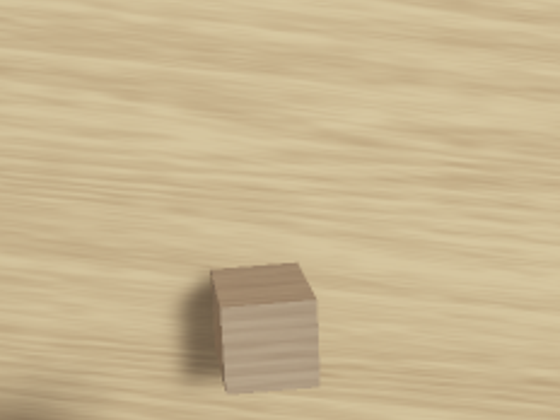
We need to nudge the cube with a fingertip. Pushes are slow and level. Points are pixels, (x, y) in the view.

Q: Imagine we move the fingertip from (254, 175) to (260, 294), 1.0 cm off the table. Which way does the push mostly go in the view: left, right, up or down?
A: down

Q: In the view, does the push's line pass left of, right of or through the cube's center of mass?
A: Through it

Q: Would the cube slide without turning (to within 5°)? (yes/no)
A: yes
